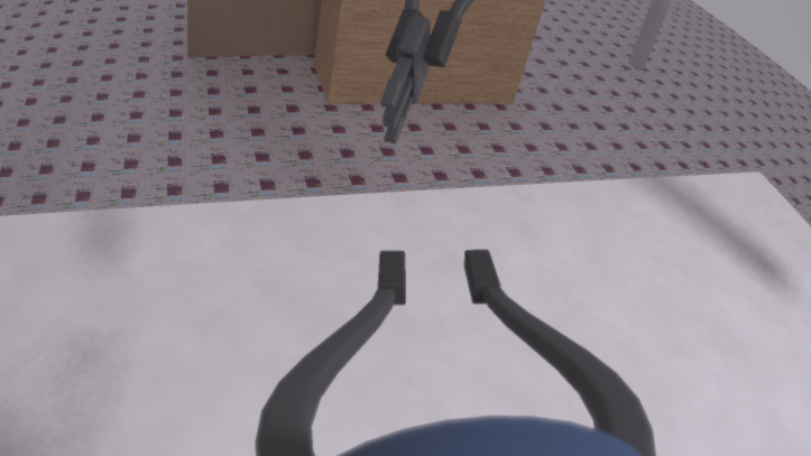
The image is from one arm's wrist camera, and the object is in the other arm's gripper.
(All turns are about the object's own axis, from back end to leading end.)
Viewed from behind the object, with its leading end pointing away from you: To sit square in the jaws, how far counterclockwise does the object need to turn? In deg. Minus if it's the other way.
-20
